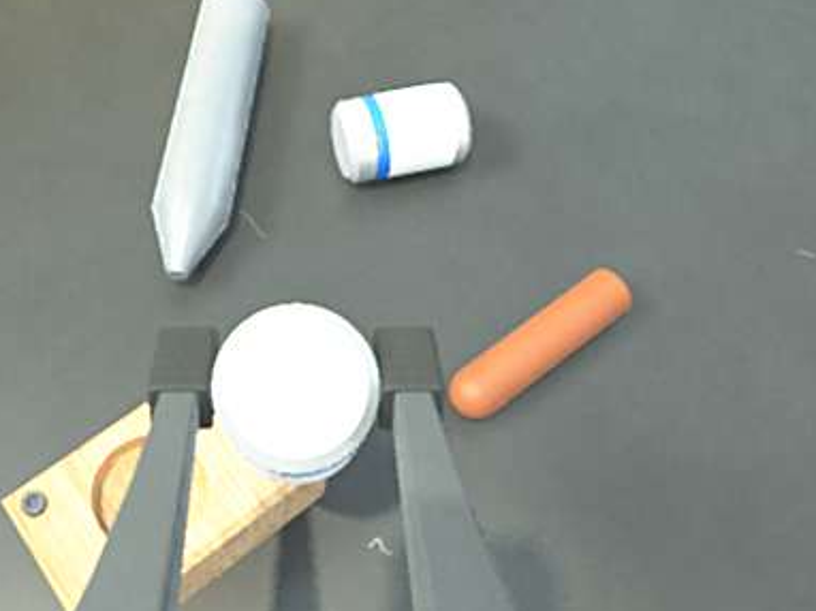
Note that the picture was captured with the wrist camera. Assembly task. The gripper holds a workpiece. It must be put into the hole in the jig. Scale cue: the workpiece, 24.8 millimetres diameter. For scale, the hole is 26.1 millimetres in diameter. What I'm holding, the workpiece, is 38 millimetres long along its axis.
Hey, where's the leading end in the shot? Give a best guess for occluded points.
[296, 414]
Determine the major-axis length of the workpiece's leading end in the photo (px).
115 px
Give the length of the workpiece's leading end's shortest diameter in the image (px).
112 px
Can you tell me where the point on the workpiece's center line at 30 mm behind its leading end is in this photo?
[296, 391]
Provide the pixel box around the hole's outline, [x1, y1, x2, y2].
[90, 434, 207, 552]
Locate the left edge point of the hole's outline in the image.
[90, 491]
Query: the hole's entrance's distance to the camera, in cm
22.5 cm
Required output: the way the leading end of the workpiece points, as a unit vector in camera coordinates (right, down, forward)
[0.00, 0.33, 0.94]
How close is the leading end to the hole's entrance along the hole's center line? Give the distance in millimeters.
47 mm
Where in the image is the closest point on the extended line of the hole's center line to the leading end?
[125, 426]
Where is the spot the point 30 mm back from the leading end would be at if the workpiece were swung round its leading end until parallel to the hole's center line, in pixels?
[304, 353]
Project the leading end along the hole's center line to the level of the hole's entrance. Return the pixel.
[288, 481]
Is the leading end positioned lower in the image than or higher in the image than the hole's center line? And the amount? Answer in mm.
higher, 3 mm
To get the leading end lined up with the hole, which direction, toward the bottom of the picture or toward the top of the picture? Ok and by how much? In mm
down, 3 mm
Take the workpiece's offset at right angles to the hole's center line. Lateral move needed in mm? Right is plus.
-31 mm
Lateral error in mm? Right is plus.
31 mm
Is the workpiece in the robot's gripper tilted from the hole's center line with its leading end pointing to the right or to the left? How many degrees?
right, 2°
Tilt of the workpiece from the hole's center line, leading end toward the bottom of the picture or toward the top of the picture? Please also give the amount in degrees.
up, 12°
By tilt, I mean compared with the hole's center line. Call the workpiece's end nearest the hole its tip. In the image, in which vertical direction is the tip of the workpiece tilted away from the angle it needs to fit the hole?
Up
